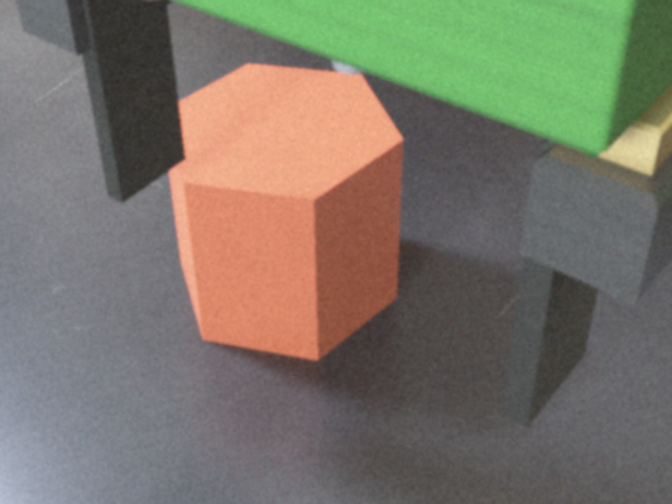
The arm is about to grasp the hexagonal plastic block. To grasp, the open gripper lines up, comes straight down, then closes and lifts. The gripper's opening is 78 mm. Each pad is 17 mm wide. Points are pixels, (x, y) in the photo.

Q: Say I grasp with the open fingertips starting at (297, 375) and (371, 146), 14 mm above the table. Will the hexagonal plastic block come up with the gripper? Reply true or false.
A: true
